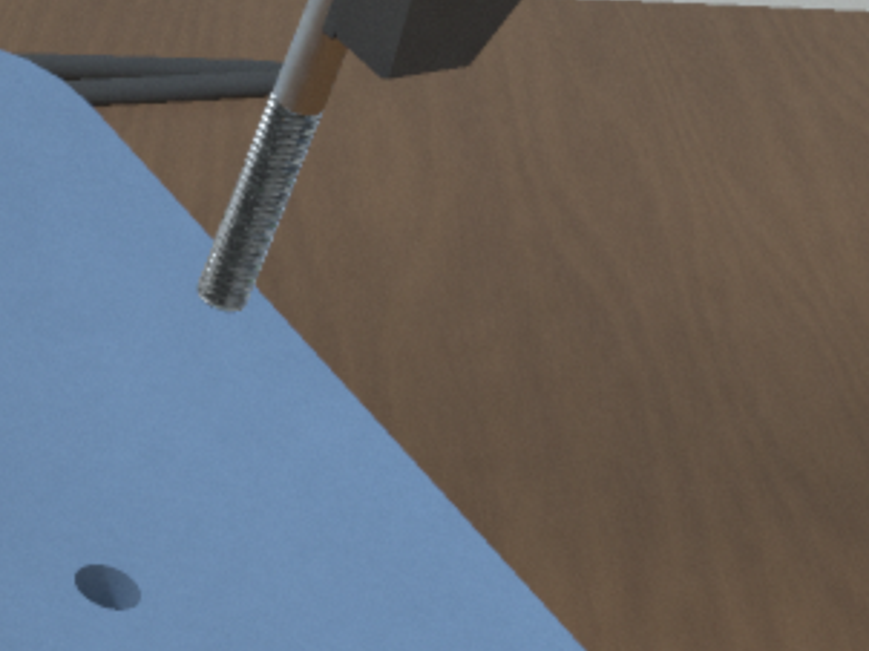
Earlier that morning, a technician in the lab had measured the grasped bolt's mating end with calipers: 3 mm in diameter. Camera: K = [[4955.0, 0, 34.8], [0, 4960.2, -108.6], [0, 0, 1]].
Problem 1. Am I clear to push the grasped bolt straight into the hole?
Yes. It's lined up and straight, so slide it straight in.
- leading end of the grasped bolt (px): (220,297)
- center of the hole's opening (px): (107,587)
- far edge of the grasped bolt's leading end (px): (226,283)
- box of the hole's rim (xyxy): [74, 564, 141, 610]
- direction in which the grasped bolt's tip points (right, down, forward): [-0.30, 0.83, 0.46]
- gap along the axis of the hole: 20.6 mm
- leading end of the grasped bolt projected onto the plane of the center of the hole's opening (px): (108,587)
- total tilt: 0°
